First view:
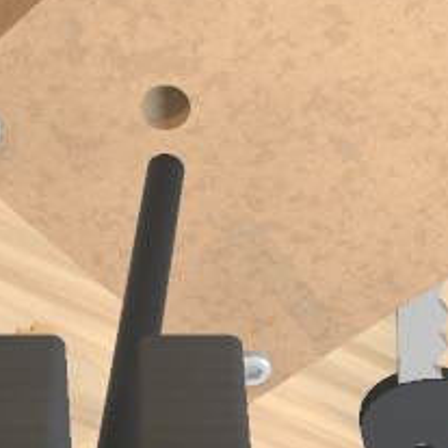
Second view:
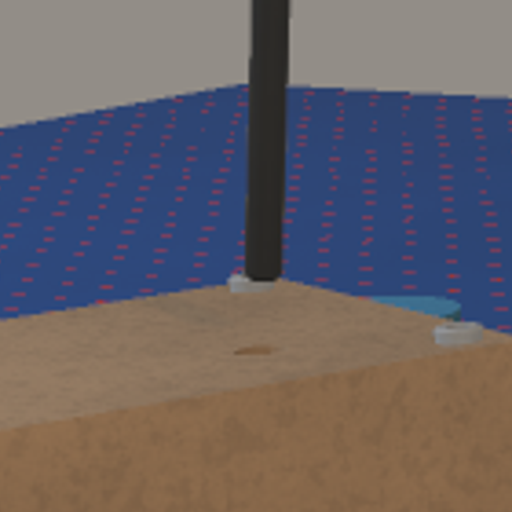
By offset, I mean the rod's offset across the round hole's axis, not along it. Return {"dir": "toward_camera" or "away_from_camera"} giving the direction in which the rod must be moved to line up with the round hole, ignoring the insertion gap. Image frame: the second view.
{"dir": "toward_camera"}

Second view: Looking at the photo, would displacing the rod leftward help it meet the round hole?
Yes

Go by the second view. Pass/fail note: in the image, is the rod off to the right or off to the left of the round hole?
Off to the right

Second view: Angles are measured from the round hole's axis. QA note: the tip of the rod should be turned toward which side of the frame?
Right

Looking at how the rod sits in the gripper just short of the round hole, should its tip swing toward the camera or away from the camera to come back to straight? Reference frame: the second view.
Its tip should swing 2° toward the camera.

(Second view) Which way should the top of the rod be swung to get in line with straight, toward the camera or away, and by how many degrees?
Away from the camera, 2°
